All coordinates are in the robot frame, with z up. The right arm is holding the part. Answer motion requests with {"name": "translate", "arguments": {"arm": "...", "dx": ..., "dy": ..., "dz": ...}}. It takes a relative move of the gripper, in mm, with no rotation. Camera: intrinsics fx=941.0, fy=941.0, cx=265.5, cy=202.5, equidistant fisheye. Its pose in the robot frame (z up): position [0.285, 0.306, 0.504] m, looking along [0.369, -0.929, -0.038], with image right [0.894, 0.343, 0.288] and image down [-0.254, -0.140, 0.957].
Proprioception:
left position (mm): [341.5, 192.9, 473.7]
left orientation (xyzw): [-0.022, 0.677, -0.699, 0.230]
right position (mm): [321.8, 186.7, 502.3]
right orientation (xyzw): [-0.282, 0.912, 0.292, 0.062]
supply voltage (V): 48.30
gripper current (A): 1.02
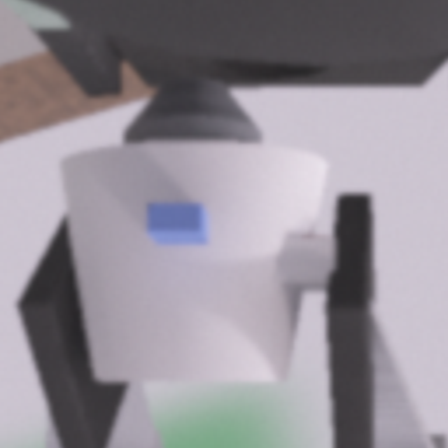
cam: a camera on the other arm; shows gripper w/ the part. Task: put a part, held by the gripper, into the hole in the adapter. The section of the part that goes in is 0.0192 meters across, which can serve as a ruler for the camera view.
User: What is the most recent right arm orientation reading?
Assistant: [-0.282, 0.912, 0.292, 0.062]
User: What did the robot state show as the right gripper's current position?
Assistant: [321.8, 186.7, 502.3]
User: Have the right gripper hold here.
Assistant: {"name": "translate", "arguments": {"arm": "right", "dx": 0.0, "dy": 0.0, "dz": 0.0}}
